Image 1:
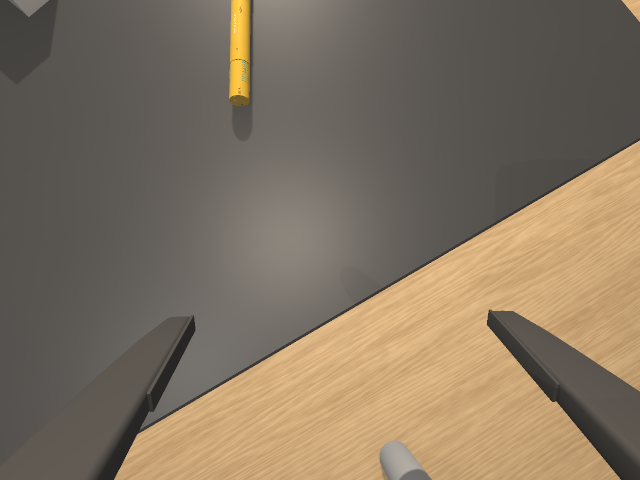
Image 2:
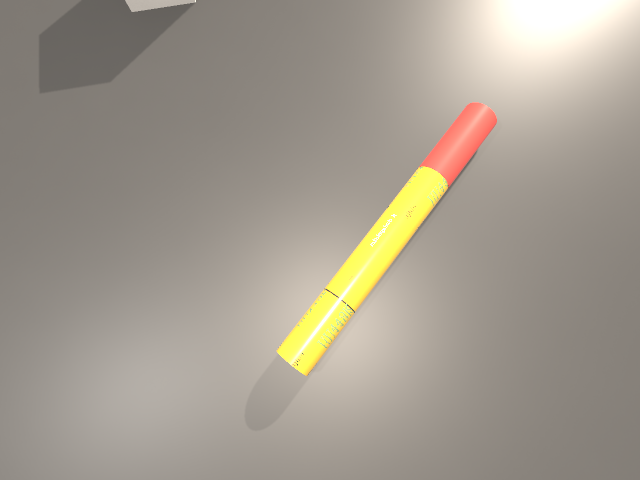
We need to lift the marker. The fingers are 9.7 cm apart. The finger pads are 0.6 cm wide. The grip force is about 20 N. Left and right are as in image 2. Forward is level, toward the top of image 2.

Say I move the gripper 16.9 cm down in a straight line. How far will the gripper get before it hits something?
About 15.8 cm
